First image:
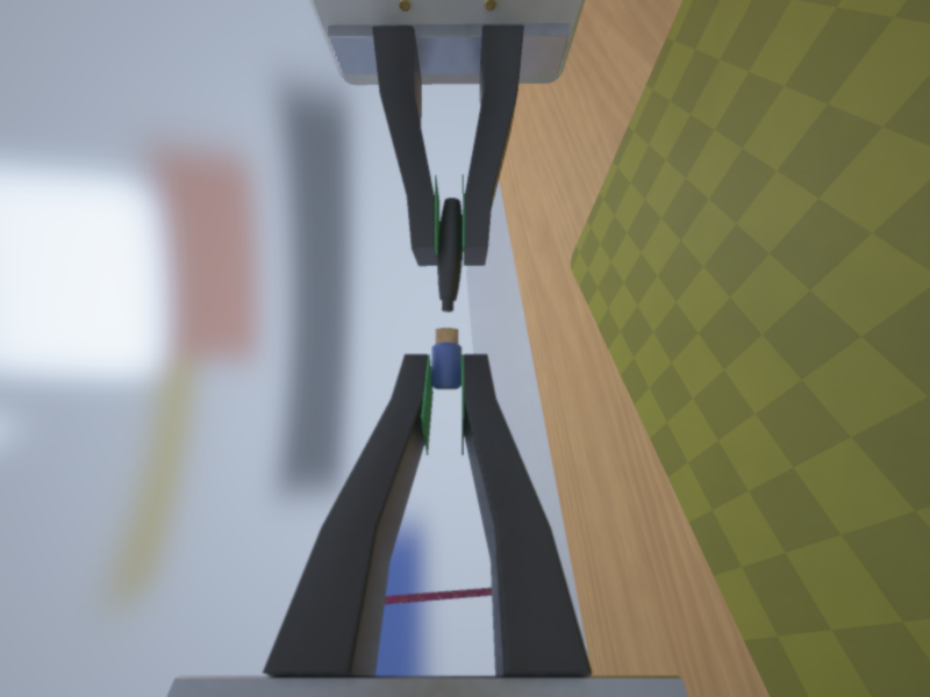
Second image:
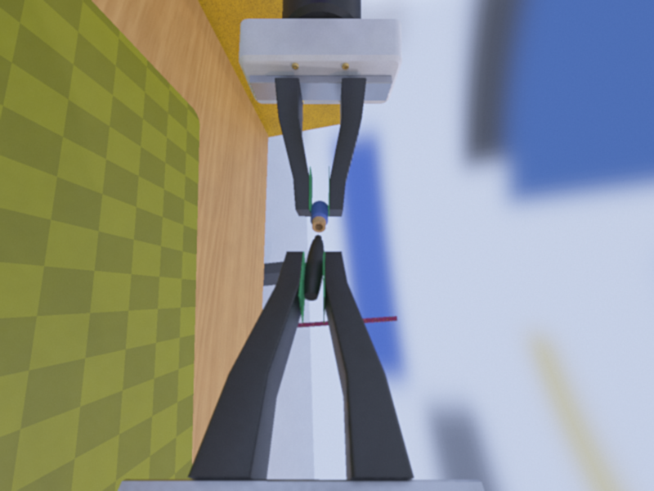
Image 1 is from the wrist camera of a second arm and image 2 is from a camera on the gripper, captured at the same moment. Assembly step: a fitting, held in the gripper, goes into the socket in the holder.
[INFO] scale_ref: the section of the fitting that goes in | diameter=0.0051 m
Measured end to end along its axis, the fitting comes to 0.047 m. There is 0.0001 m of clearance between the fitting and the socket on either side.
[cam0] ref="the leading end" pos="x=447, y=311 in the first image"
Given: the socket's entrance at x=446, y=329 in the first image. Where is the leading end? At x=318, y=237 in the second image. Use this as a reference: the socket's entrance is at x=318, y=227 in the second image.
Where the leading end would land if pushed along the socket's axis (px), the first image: x=447, y=330
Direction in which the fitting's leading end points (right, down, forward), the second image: [0.05, -0.66, 0.75]

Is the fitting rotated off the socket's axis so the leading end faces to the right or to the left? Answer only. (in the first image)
Left
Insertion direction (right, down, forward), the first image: [0.00, 1.00, -0.09]

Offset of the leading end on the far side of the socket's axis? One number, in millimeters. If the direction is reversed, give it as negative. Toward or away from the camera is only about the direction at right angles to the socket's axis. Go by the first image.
+2.0

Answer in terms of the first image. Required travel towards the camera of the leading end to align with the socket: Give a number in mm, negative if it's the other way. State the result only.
+2.0
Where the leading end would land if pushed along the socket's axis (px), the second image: x=318, y=229
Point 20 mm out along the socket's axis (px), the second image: x=317, y=248
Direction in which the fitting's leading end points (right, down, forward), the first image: [-0.04, 1.00, -0.08]
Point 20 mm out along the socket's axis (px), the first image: x=447, y=280
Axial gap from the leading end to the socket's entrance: 7.8 mm

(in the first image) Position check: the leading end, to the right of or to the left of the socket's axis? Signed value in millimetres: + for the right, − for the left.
+0.2

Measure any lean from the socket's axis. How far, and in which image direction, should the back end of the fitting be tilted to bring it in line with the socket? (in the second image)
2° to the right
